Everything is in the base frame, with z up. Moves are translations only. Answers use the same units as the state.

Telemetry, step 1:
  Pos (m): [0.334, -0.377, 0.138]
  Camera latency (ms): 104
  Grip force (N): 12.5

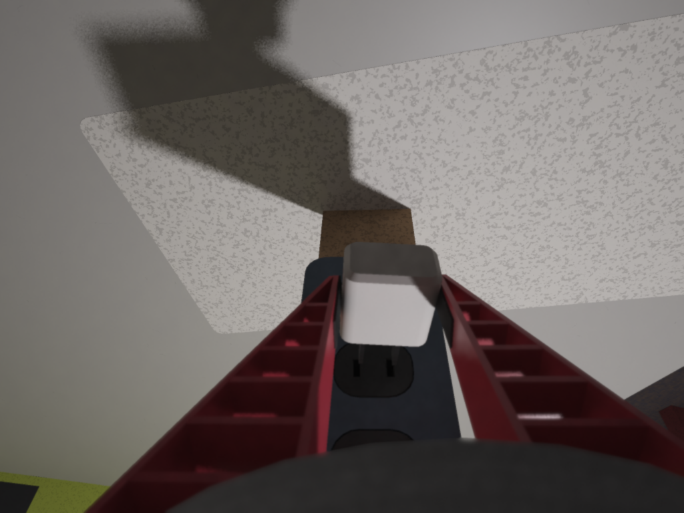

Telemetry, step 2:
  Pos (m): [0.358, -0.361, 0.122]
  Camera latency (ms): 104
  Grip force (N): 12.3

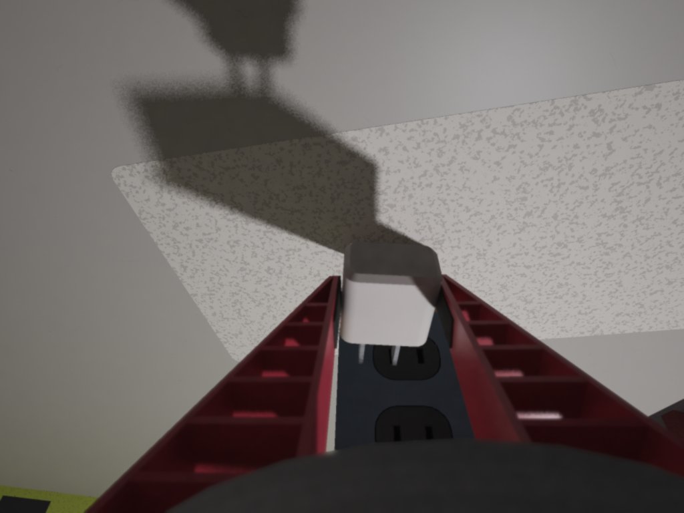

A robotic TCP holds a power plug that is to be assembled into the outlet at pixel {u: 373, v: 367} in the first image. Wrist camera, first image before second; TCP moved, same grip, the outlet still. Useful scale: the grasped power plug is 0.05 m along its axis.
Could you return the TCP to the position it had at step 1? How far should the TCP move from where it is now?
[-0.024, -0.016, 0.016]

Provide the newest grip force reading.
12.3 N
